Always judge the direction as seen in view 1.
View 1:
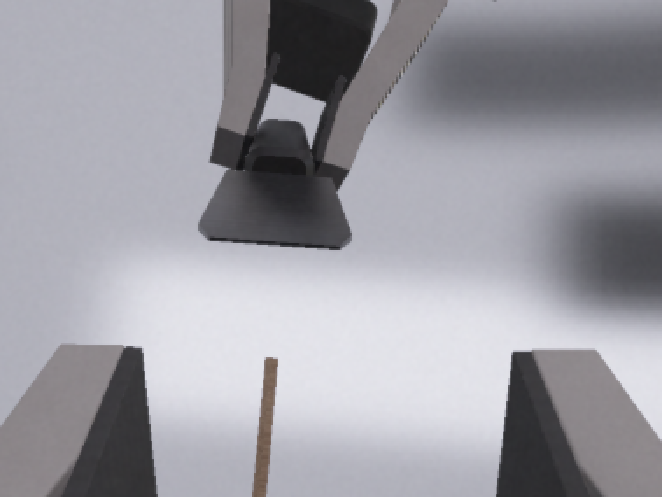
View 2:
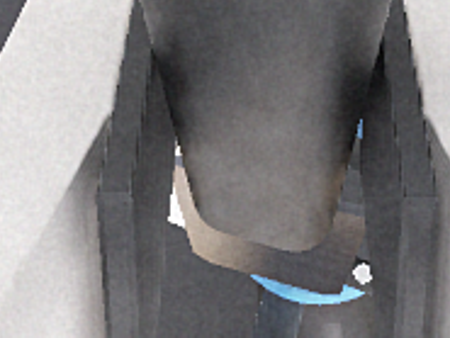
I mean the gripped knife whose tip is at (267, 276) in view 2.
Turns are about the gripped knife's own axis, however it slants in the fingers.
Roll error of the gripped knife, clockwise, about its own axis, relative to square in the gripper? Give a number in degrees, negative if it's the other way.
-14
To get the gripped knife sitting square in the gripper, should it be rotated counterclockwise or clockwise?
Clockwise
